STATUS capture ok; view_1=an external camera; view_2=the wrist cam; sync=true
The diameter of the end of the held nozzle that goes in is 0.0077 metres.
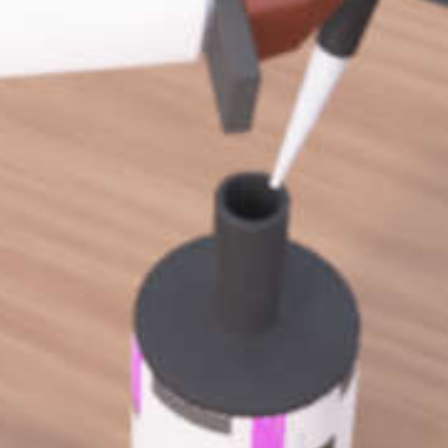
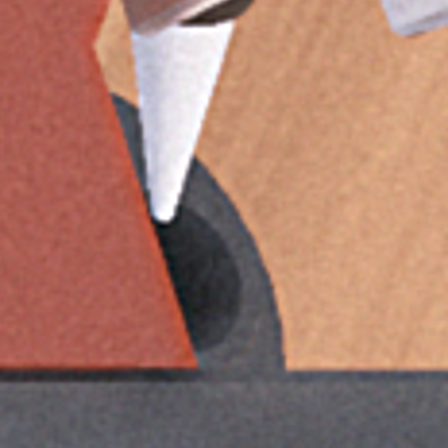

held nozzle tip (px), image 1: (274, 185)
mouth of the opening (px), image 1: (252, 198)
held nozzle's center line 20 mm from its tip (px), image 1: (305, 114)
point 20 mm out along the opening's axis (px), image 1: (255, 138)
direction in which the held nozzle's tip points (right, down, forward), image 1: [-0.28, 0.85, 0.45]
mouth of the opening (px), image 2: (160, 273)
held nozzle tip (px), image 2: (161, 211)
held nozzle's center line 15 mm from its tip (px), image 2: (169, 129)
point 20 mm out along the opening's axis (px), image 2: (249, 258)
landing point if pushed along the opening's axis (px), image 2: (147, 215)
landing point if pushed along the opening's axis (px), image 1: (273, 196)

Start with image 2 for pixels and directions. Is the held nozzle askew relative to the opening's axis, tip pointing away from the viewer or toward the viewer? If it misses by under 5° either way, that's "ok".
away

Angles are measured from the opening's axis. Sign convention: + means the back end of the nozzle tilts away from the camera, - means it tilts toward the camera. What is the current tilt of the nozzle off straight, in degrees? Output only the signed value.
-6.9

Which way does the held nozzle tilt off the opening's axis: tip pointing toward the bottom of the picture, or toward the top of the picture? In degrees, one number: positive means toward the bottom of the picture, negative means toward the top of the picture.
22.4

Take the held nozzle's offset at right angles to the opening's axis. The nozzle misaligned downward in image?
No

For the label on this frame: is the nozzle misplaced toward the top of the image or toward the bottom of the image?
Top

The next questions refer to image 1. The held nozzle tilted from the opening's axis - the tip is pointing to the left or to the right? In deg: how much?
17.4° left
